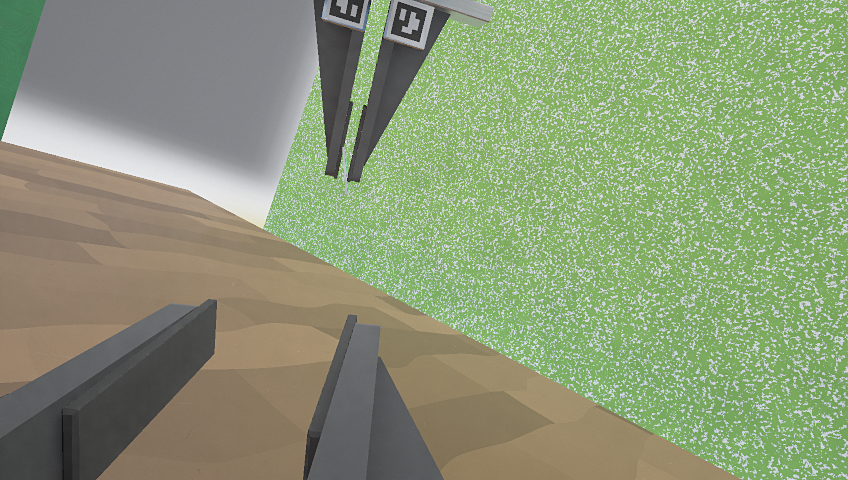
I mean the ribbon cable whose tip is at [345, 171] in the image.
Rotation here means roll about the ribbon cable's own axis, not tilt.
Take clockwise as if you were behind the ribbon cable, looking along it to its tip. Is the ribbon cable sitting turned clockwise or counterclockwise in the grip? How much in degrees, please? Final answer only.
clockwise, 16°
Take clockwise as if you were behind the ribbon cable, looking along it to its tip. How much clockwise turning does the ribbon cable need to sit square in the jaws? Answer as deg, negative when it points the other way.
-16
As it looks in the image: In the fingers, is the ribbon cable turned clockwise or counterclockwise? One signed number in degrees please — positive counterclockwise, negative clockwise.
16
